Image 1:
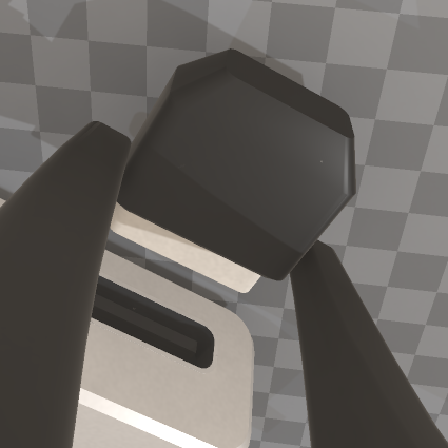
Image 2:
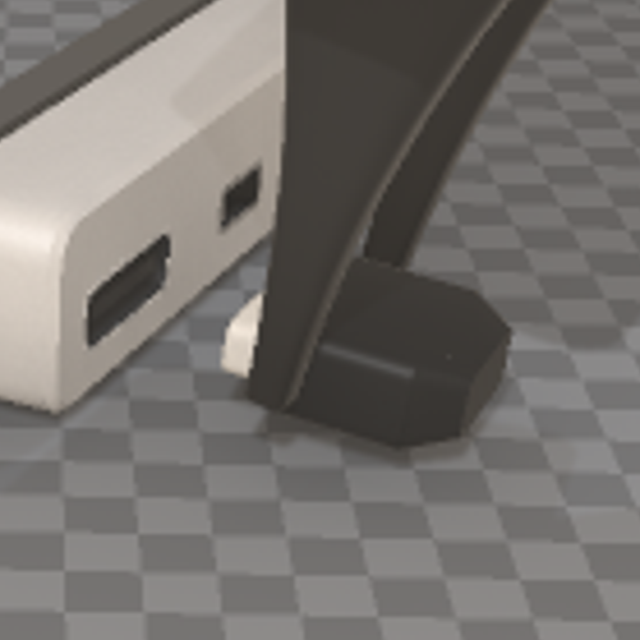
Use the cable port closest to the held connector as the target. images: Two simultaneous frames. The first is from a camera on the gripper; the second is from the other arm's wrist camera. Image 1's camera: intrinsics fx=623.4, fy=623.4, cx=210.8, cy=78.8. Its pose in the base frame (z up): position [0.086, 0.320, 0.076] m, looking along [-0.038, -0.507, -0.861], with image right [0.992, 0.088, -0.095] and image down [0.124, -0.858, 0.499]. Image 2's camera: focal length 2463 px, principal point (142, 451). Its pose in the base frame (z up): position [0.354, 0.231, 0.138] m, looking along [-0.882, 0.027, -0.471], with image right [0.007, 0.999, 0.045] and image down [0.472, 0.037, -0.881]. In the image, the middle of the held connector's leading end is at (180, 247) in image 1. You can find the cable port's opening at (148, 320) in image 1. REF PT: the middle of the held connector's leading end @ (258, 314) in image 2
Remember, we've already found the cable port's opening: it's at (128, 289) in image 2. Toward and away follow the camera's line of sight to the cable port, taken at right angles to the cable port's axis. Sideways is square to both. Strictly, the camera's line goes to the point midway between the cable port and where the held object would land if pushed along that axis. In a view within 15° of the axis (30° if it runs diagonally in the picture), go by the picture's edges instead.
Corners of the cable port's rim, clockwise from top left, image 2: (86, 295), (170, 228), (167, 284), (84, 354)
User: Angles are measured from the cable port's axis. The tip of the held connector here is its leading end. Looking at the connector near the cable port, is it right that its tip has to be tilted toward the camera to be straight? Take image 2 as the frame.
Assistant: No
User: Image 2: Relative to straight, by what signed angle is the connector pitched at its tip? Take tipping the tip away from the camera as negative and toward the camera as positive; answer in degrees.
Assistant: +4°
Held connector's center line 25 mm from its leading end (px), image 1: (272, 118)
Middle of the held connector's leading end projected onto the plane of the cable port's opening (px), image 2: (139, 286)
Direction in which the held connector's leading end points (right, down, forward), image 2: [-0.91, -0.29, 0.29]
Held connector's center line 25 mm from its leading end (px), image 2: (452, 372)
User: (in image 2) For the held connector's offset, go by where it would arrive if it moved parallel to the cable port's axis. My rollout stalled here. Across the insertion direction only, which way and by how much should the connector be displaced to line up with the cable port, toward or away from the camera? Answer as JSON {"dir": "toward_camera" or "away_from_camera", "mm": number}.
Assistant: {"dir": "toward_camera", "mm": 3.3}
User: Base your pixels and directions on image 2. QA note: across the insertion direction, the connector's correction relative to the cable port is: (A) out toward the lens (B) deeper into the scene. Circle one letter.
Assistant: A
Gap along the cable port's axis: 16.0 mm
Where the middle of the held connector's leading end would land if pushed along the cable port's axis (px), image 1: (131, 307)
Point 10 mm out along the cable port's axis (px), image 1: (179, 284)
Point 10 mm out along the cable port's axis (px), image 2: (202, 307)
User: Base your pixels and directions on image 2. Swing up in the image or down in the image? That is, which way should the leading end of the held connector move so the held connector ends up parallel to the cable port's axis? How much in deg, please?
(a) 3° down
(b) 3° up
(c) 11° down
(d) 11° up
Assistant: a
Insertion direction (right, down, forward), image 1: [-0.51, 0.72, 0.47]
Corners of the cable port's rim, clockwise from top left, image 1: (87, 269), (215, 331), (211, 373), (73, 309)
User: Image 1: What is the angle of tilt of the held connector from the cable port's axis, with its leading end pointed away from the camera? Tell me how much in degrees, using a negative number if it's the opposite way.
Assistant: -3
